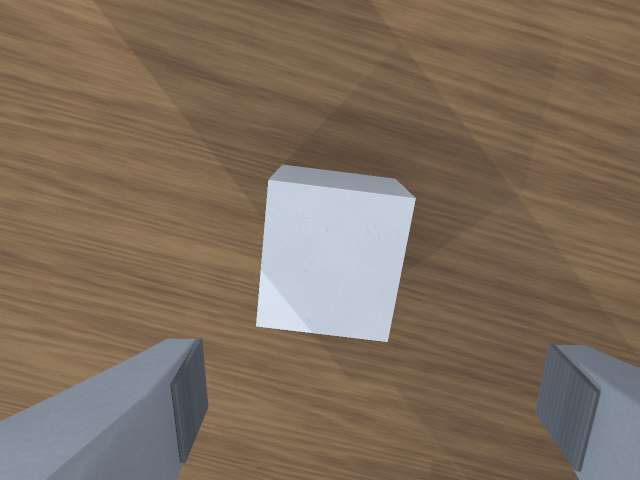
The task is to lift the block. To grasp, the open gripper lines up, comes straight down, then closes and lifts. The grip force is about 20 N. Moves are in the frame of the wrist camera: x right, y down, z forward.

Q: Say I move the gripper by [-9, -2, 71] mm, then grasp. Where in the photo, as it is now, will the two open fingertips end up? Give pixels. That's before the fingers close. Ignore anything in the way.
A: [234, 308] and [418, 311]

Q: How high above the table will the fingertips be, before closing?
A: 21 mm

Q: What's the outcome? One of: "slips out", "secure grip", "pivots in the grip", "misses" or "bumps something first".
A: secure grip

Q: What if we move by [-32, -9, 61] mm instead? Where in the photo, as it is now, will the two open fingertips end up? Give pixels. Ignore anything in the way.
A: [167, 293] and [363, 296]

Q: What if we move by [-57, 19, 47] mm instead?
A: [75, 384] and [291, 387]

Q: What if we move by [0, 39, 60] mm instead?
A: [252, 426] and [450, 430]

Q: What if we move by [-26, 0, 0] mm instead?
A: [84, 373] and [418, 379]
